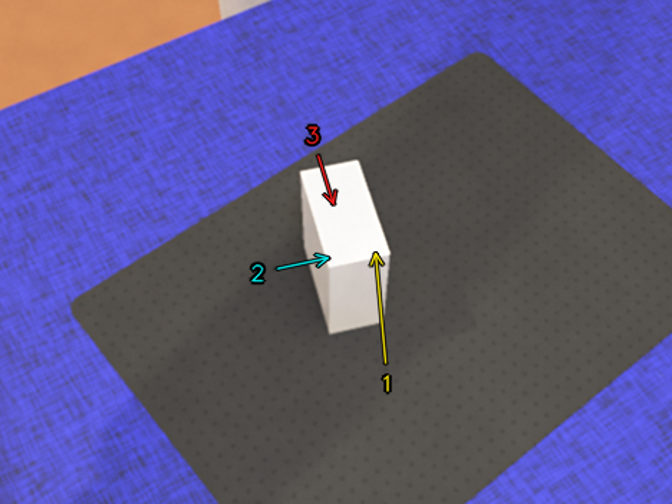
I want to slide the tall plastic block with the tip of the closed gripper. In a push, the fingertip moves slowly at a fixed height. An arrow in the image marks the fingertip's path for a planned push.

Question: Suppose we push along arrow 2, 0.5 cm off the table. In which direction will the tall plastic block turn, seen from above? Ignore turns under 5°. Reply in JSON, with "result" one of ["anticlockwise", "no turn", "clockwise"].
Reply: {"result": "clockwise"}
